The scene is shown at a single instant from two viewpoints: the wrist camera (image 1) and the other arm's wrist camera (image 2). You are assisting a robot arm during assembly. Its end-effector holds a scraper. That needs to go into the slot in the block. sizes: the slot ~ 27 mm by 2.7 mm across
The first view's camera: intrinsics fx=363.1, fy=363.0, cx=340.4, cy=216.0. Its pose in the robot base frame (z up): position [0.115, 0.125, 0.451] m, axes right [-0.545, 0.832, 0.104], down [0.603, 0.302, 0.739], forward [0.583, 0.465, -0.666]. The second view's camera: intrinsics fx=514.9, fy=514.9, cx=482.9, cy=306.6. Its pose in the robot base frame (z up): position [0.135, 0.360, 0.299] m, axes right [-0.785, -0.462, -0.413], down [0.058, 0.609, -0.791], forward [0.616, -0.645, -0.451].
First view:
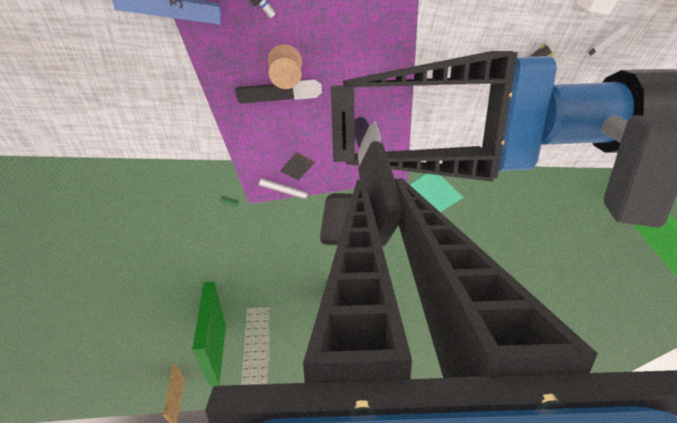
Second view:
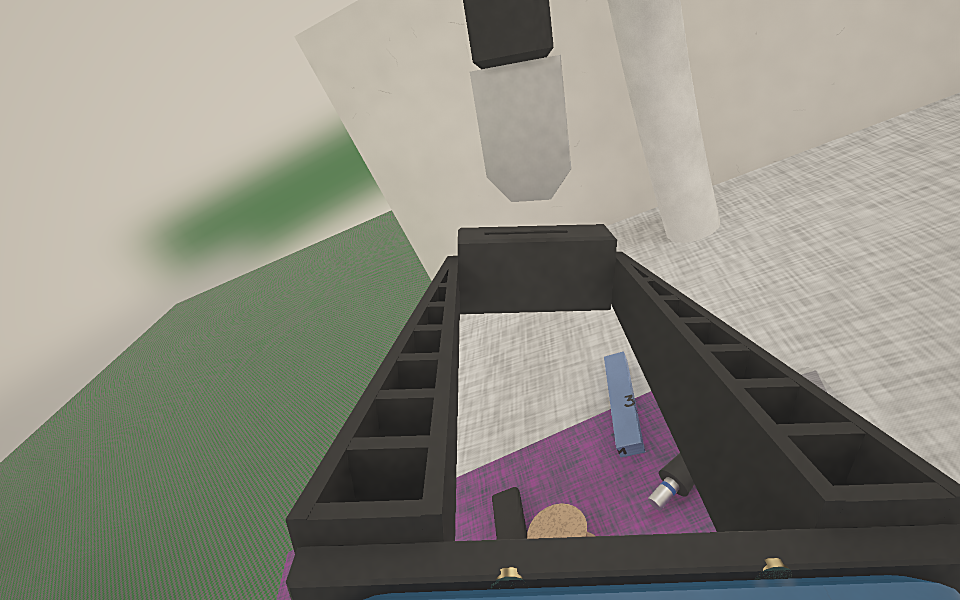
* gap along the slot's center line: 13.9 mm
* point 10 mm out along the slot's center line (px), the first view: (344, 134)
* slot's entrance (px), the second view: (525, 232)
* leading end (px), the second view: (531, 200)
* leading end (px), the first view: (365, 134)
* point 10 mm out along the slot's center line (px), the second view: (526, 202)
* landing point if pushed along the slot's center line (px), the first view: (363, 130)
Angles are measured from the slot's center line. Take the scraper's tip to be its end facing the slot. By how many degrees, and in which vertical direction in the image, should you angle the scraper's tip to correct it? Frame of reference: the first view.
8.4° down
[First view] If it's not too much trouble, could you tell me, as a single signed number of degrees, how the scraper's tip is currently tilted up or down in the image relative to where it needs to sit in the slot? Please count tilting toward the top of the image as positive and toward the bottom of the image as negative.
+8.4°
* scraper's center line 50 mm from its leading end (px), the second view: (506, 7)
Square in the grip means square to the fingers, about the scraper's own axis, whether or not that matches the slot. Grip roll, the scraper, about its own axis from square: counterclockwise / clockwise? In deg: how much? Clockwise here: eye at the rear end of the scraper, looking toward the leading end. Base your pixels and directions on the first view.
clockwise, 24.2°
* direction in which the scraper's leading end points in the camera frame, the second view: [0.16, 0.90, 0.41]
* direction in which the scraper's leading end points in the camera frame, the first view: [-0.02, -0.54, 0.84]
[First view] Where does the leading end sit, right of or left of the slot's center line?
right
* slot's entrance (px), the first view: (344, 131)
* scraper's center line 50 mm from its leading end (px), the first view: (372, 166)
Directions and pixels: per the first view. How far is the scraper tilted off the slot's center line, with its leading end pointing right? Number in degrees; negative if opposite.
0.8
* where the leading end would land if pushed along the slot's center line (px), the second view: (530, 245)
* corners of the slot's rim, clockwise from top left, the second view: (484, 232), (565, 230), (567, 232), (485, 234)
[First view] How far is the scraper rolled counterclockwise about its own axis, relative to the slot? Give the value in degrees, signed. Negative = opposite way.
-24.1
